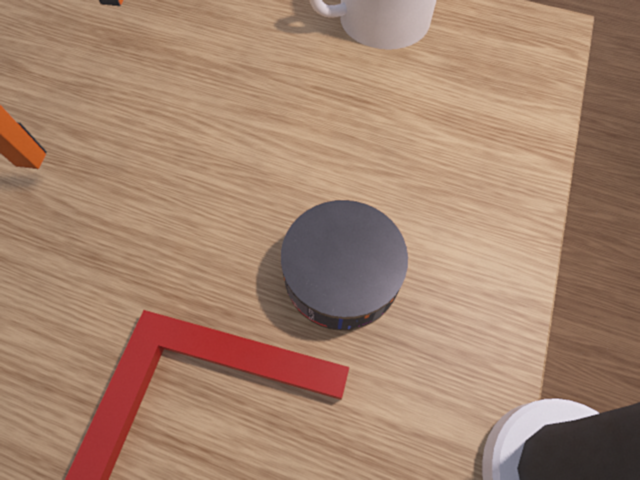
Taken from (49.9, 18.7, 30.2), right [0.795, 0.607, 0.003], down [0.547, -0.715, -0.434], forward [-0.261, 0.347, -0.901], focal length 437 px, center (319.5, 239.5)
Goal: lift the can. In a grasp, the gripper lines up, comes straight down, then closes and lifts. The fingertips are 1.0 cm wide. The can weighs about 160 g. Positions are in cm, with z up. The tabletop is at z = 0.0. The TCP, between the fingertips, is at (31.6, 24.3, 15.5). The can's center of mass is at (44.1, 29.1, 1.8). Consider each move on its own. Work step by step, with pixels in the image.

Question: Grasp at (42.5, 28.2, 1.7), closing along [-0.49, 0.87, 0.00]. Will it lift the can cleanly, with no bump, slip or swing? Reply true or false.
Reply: Open fingertips: (308, 323) and (326, 206)
Their height above the table: 1.7 cm
Way in: clear.
The fingers overlap it by 1.8 cm from their tips.
Width at the pads: 8.0 cm
Once gripped, the pads press on it about 20° from head-on.
Weight: about 160 g
Center of mass: (343, 264), 1.8 cm horizontally from the middle of where it's gripped
The pads can hold that.
Answer: true

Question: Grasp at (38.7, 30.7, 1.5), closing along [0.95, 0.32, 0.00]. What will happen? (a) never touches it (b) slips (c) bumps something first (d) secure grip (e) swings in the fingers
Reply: Open fingertips: (242, 193) and (354, 227)
Their height above the table: 1.5 cm
Way in: a finger hits the can at (360, 208).
Answer: c
